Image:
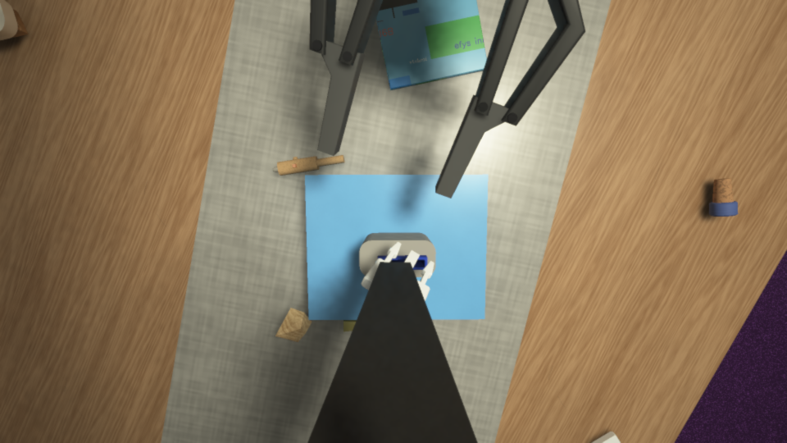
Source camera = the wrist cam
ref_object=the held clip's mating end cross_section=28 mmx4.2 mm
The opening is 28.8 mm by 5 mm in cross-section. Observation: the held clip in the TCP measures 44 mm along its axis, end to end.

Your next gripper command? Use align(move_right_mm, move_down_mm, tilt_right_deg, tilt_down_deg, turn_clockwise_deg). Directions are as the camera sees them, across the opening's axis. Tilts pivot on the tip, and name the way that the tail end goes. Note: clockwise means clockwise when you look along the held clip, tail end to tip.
align(-6.6, 8.3, 19, -18, -28)

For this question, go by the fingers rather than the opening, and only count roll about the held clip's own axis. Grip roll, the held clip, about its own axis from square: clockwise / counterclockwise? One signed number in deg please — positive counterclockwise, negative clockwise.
-24
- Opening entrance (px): (402, 263)
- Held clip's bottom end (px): (414, 254)
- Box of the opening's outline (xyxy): [379, 259, 425, 267]
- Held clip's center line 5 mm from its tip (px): (412, 258)
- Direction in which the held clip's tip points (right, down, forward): [0.32, -0.40, 0.86]
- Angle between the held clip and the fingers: 18°

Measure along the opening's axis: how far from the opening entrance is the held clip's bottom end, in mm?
Can't tell exactly when looking along the axis: about 10 to 33 mm. A side view would settle it.
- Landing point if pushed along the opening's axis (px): (413, 250)
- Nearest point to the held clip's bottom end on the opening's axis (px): (403, 268)
